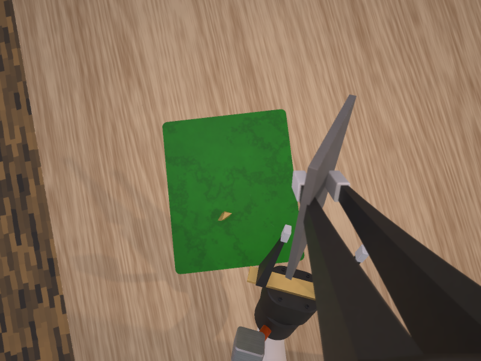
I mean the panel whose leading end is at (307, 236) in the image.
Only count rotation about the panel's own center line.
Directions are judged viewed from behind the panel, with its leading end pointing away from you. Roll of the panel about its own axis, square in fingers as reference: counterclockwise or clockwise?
clockwise
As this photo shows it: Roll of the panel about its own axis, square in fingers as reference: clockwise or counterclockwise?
clockwise
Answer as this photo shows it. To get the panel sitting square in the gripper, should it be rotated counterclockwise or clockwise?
counterclockwise
